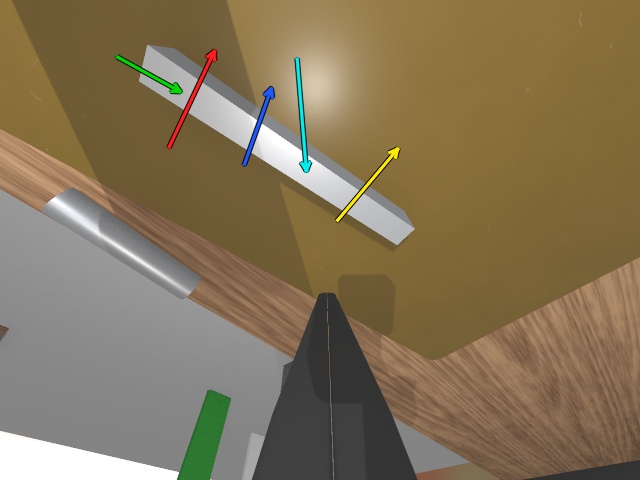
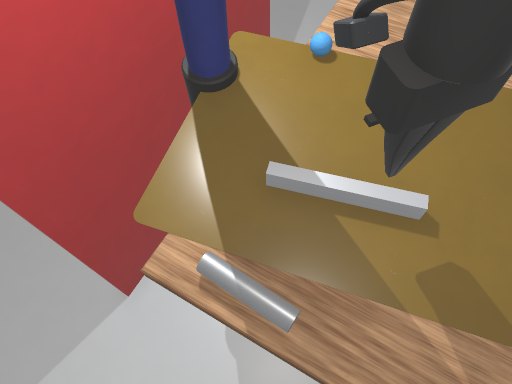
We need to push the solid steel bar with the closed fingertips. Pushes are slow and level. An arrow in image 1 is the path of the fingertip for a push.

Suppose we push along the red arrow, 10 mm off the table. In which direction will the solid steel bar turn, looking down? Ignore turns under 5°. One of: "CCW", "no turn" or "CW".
CW
